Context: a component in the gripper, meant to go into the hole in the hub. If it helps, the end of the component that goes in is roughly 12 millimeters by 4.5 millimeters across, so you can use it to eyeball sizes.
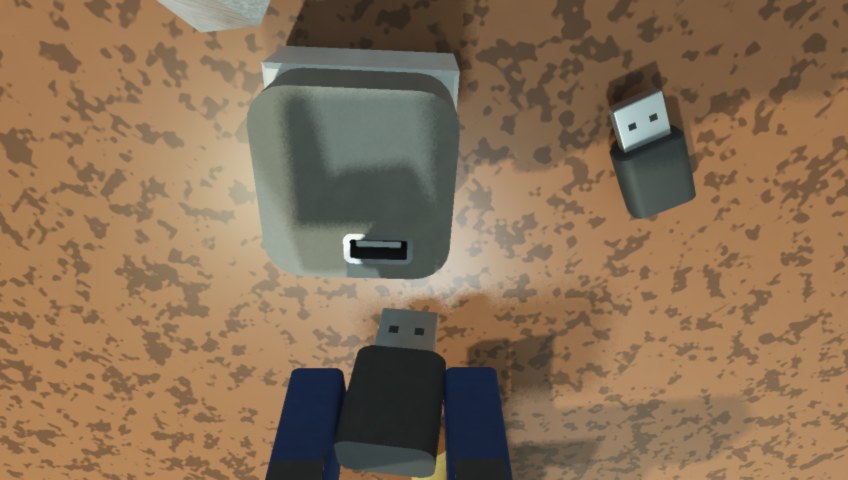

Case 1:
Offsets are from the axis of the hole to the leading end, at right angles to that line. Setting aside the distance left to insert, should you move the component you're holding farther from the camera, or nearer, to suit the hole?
Nearer
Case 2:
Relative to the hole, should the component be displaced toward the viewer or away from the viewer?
Toward the viewer
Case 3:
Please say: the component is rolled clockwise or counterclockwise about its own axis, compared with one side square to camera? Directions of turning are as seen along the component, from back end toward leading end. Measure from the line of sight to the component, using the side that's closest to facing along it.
Counterclockwise
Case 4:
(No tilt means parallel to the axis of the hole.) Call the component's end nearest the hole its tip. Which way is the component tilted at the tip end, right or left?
Right
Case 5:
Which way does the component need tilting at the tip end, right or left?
Left
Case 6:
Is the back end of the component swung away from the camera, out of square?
Yes
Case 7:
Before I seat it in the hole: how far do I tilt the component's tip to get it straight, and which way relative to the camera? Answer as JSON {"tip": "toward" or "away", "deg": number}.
{"tip": "away", "deg": 10}
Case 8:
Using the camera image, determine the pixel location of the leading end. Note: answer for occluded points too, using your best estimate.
(410, 316)
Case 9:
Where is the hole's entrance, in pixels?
(378, 249)
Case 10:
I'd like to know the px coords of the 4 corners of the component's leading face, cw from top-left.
(382, 306), (438, 311), (438, 325), (384, 320)
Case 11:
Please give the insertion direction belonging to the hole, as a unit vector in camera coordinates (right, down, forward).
[-0.01, -0.52, 0.86]
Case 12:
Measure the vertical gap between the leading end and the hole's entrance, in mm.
8
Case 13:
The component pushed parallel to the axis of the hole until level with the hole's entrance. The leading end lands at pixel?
(411, 293)
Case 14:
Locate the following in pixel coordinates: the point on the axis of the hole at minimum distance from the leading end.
(375, 270)
